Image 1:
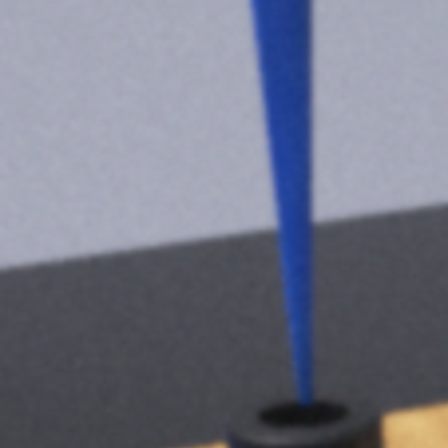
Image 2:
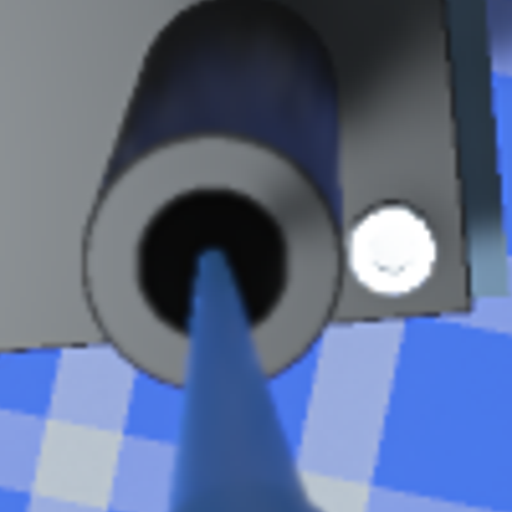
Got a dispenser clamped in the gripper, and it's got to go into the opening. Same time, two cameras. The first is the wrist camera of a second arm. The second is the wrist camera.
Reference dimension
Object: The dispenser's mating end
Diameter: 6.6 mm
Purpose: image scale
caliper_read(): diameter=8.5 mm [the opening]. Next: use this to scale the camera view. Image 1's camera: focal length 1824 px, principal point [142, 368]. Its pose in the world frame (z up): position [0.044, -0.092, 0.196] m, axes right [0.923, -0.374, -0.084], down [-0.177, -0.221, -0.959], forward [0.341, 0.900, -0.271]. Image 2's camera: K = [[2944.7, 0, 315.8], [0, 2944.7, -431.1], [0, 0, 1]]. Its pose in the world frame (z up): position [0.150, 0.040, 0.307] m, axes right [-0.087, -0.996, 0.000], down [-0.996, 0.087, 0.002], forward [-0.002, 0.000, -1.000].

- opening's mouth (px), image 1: [303, 414]
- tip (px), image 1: [306, 401]
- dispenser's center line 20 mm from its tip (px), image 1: [293, 184]
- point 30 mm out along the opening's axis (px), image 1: [282, 80]
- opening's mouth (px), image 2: [212, 263]
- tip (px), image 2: [212, 262]
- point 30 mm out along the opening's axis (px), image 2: [188, 425]
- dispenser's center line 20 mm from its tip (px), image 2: [223, 372]
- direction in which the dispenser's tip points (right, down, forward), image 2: [-0.06, -0.02, 1.00]
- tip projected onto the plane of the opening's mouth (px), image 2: [213, 257]
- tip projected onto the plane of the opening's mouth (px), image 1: [307, 413]
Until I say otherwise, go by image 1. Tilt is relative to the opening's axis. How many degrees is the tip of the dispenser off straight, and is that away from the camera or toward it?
4°, away from the camera
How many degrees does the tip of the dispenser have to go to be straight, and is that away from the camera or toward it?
4°, toward the camera
